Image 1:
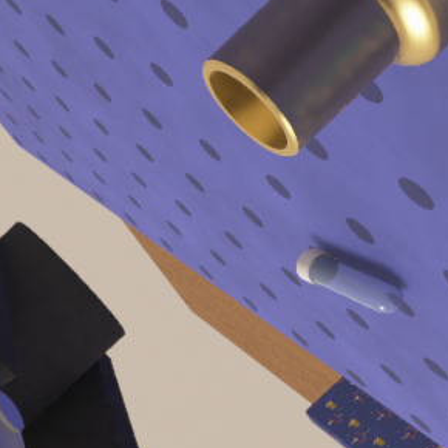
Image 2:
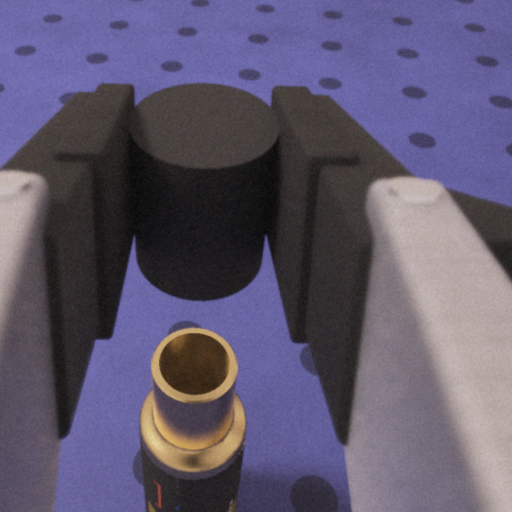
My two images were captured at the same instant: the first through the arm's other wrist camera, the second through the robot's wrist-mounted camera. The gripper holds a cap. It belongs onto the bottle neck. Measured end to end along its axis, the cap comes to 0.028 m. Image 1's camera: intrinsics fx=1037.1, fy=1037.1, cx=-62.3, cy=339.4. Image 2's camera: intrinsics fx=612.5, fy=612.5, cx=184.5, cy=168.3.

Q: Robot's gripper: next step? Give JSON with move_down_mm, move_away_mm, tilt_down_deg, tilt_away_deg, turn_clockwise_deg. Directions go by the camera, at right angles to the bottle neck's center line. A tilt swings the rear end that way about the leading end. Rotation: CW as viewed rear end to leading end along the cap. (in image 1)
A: {"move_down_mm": 0.1, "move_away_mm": 0.4, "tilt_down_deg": 0, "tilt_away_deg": 0, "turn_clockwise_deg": 0}
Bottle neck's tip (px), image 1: (247, 110)
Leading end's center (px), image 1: (71, 277)
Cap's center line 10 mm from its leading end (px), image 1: (20, 325)
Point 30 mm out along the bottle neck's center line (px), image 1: (91, 259)
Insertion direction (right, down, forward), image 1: [0.72, -0.69, -0.06]
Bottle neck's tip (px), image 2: (194, 362)
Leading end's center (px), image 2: (199, 252)
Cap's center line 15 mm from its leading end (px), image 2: (201, 186)
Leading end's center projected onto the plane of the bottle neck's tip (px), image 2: (195, 364)
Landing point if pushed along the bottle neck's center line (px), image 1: (247, 109)
